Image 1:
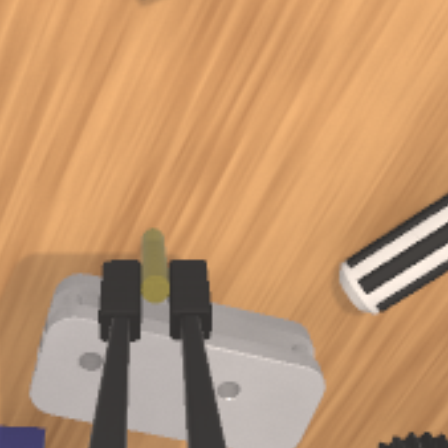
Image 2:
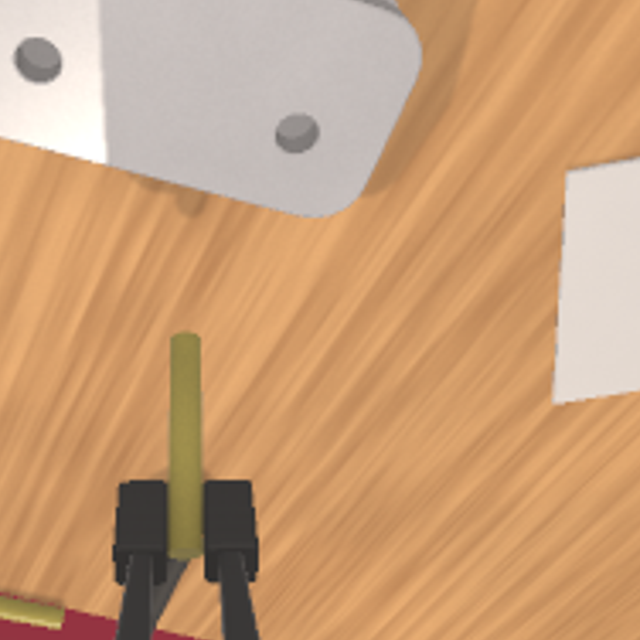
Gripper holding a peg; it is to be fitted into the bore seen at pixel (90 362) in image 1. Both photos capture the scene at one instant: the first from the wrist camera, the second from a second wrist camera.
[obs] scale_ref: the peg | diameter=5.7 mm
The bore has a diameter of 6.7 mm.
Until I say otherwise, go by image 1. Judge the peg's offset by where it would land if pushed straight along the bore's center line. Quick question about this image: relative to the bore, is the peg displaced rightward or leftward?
It's displaced rightward.

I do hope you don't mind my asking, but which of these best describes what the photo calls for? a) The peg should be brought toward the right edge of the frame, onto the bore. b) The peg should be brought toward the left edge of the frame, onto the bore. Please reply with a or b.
b

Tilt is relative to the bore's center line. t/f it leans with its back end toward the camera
true

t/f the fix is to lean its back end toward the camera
false

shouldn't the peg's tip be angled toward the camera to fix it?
yes

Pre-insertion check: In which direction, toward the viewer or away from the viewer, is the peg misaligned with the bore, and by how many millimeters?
Toward the viewer, 41.7 mm
